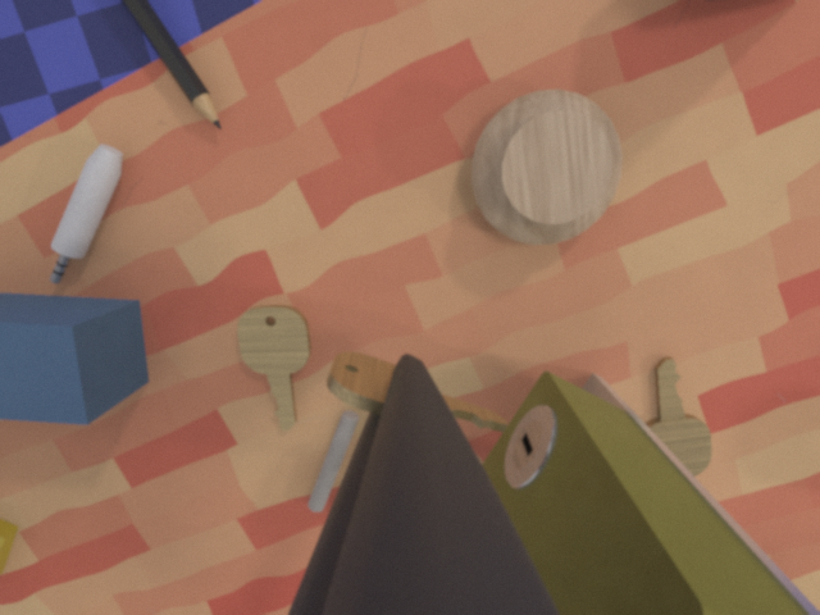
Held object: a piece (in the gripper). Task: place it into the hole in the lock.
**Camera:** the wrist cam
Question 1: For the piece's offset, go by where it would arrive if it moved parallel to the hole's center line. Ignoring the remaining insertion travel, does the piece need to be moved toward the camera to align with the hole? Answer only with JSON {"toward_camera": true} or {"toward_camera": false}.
{"toward_camera": false}
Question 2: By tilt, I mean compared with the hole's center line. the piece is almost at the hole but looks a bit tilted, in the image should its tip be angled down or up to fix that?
its tip should be angled down.
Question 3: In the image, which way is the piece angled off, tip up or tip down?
Tip up
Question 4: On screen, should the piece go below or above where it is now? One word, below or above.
below
